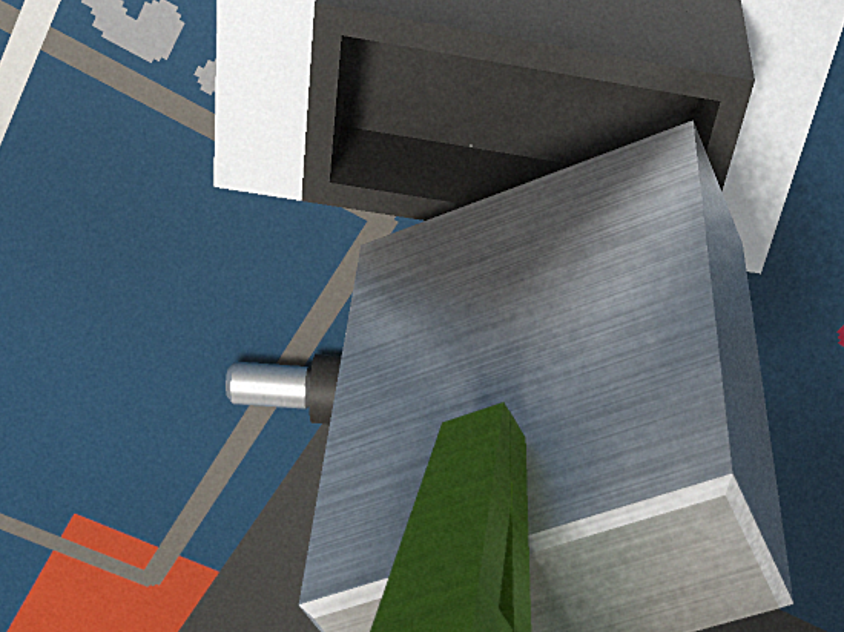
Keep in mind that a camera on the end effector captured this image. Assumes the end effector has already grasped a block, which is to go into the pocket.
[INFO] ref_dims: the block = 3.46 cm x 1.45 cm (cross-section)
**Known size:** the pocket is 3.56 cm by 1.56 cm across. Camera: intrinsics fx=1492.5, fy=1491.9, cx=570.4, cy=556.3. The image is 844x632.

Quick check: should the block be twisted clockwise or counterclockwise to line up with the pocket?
clockwise

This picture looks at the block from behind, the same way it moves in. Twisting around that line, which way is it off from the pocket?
Counterclockwise.

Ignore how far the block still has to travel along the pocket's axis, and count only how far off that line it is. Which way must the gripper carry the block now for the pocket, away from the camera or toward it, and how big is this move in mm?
Toward the camera, 8.2 mm.

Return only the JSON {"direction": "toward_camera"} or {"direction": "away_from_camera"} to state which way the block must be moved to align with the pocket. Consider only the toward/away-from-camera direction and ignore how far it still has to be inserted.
{"direction": "toward_camera"}

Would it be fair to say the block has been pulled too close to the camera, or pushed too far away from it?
pushed

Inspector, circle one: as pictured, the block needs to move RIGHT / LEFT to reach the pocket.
Left

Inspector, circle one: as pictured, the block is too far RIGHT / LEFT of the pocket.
Right
